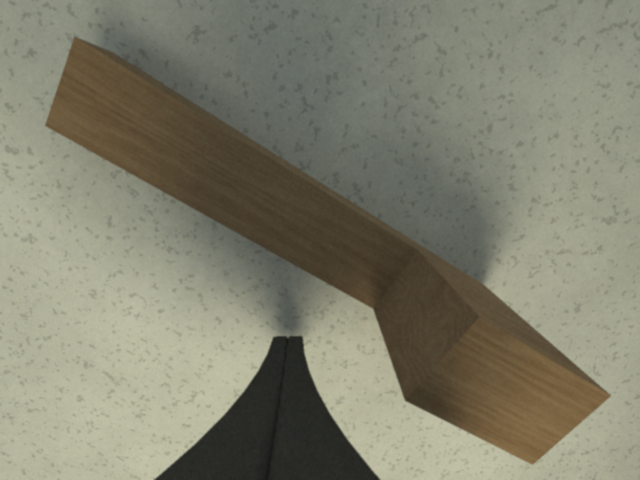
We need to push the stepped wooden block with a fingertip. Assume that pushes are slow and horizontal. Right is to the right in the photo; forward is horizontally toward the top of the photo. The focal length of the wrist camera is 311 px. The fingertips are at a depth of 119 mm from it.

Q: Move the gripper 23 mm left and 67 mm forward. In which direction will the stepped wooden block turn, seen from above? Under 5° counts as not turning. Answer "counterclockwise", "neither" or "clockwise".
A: clockwise

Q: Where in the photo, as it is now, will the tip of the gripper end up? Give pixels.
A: (208, 170)

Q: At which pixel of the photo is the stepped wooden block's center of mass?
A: (361, 262)

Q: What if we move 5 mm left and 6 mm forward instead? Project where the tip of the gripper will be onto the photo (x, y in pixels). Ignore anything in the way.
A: (274, 335)

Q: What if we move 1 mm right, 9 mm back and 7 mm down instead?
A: (291, 357)
